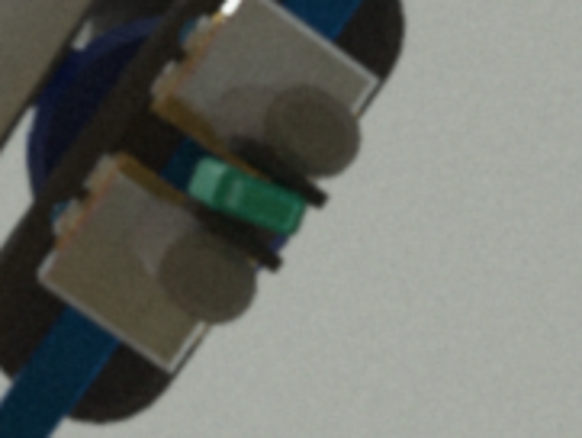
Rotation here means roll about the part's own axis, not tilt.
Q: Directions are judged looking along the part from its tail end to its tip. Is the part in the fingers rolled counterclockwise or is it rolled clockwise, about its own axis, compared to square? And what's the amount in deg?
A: 14° clockwise

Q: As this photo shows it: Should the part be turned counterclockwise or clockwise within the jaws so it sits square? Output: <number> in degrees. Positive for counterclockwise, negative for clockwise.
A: -14

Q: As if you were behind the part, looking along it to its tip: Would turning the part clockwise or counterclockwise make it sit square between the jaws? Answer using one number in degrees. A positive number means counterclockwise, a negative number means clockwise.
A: 14

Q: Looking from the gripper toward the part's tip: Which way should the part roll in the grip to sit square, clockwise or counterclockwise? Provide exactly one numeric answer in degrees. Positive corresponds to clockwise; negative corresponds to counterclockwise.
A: -14
